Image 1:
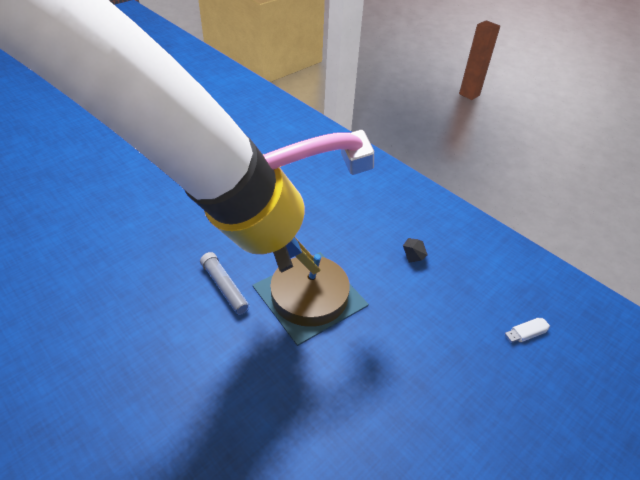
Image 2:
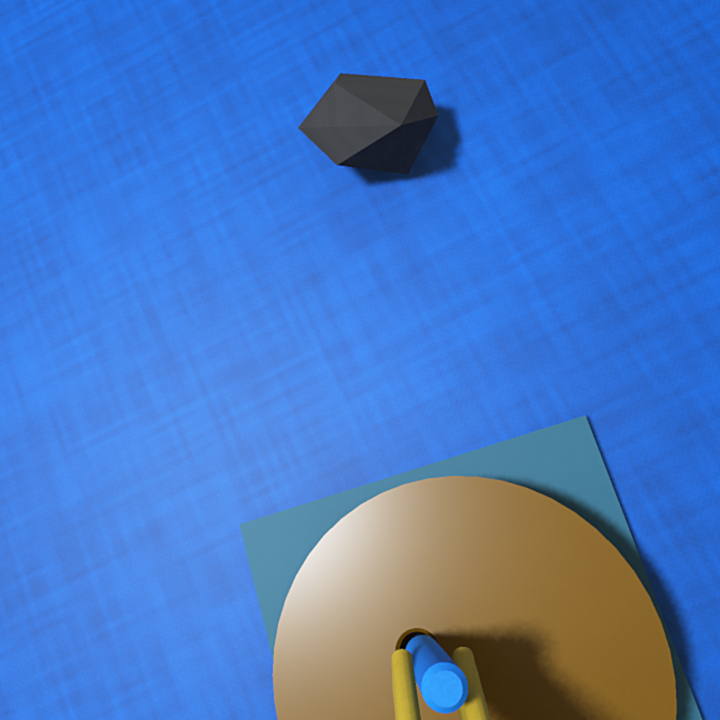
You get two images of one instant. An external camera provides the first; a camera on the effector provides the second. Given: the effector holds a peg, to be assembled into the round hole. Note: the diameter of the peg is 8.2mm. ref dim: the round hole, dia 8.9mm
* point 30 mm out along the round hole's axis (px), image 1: [312, 259]
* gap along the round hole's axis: 1.8 mm
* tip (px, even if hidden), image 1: [312, 276]
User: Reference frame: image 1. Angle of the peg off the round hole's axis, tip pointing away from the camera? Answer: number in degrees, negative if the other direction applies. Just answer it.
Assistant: 8.4
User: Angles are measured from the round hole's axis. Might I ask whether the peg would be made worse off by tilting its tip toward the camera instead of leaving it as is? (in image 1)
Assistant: No
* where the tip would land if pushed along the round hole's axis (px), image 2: [423, 651]
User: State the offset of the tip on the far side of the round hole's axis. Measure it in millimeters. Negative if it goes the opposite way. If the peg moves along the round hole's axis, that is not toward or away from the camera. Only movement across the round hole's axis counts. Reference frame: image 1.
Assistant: -1.1
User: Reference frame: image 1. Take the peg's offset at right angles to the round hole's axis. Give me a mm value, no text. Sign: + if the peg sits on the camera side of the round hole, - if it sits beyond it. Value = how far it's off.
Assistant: 1.1
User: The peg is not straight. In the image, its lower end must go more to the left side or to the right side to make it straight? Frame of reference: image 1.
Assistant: right
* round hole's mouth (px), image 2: [418, 652]
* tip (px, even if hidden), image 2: [422, 653]
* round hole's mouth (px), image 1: [311, 276]
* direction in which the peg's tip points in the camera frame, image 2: [0.00, 0.26, 0.96]
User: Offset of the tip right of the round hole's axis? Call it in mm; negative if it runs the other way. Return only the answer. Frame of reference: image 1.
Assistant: 0.6
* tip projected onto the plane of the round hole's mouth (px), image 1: [312, 277]
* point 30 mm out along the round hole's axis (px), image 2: [403, 685]
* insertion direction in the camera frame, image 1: [-0.04, 0.70, 0.71]
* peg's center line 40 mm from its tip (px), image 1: [317, 257]
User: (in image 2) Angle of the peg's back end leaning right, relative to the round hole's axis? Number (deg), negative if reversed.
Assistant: 10.2
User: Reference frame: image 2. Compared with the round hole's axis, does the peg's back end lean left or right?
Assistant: right
